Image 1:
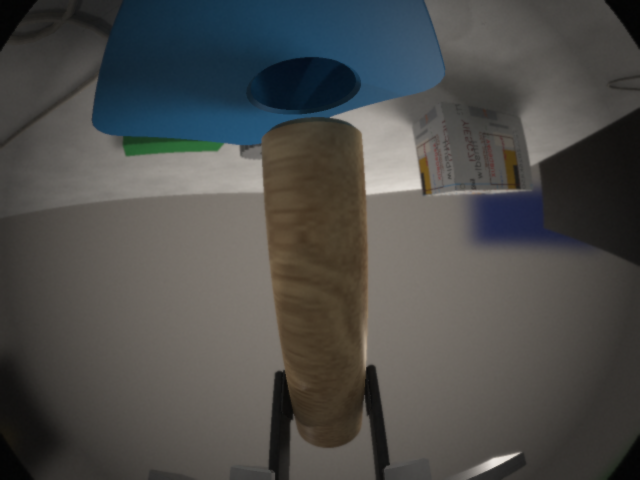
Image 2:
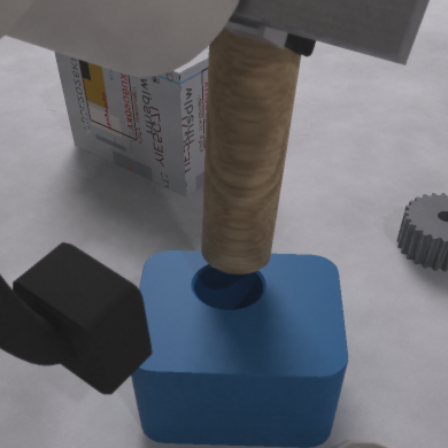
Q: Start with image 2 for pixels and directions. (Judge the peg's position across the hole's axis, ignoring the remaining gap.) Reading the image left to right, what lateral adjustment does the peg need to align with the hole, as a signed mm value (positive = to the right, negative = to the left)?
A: -2.9 mm
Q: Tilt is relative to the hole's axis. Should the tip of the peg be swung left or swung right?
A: It should be swung right.
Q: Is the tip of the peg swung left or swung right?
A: It's swung left.
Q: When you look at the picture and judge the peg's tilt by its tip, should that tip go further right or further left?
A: The tip should go further right.
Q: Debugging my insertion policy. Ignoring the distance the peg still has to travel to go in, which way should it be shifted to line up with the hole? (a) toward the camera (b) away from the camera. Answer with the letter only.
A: a
